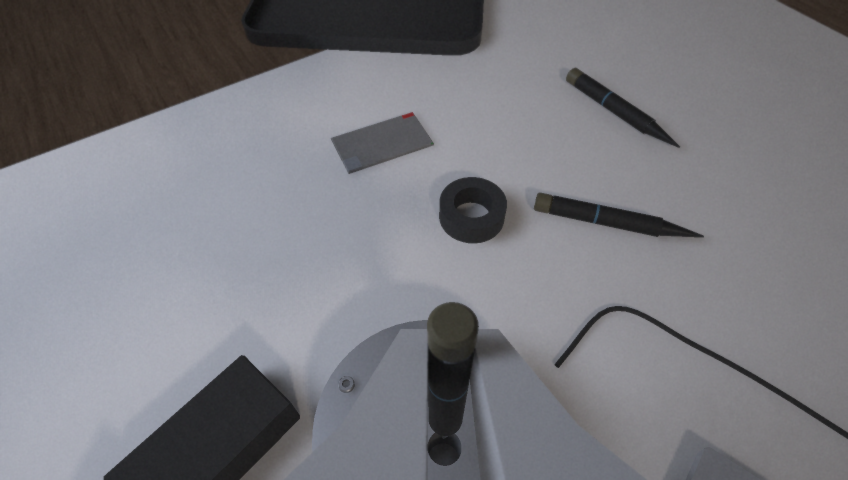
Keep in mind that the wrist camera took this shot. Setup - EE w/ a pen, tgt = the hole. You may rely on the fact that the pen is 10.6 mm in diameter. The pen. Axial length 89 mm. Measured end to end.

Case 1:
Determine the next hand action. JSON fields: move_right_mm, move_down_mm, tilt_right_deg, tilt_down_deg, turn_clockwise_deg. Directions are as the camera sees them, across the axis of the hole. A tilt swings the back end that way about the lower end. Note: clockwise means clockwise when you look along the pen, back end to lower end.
{"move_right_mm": 0.5, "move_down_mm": 0.6, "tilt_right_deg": 0, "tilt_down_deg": 0, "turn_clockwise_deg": 0}
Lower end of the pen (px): [443, 437]
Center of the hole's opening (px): [444, 447]
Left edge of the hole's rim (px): [427, 447]
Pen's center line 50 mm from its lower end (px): [447, 387]
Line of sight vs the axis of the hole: 13°
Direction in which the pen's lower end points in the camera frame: [0.01, 0.58, 0.81]
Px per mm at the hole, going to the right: 2.7
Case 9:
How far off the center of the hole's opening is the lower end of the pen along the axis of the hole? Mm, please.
Unclear from nearly end-on: about 0 to 21 mm. A side view would settle it.
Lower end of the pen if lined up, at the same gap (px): [445, 439]
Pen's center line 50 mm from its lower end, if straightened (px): [447, 388]
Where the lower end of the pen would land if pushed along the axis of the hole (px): [443, 445]
